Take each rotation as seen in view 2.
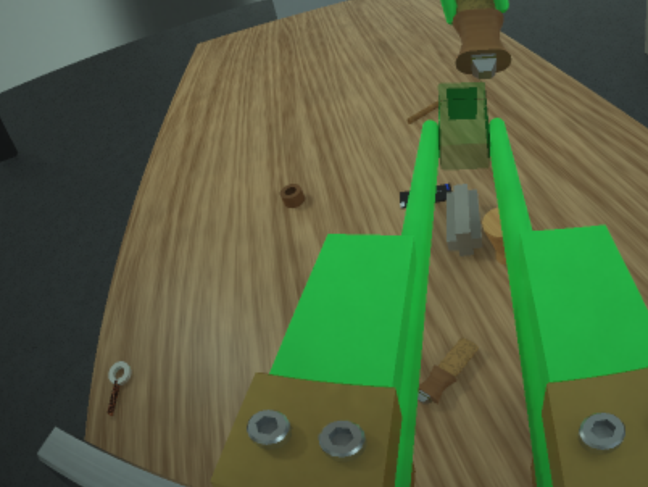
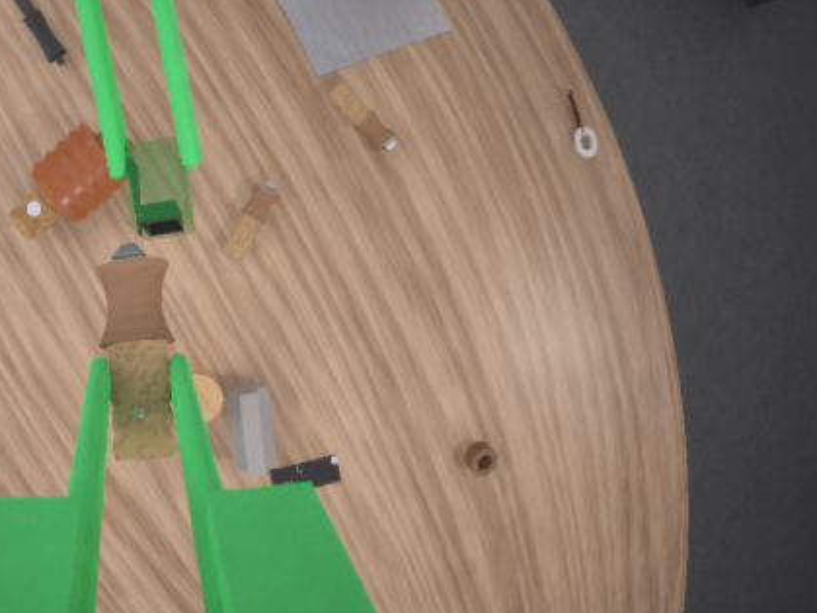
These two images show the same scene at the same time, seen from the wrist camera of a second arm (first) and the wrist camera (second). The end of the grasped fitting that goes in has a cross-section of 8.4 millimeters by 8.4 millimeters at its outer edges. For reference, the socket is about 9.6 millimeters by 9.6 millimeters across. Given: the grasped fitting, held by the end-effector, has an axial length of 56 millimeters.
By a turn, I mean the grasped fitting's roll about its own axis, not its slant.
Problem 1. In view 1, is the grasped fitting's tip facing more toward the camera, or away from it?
toward
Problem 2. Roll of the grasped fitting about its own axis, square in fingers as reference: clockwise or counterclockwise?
counterclockwise
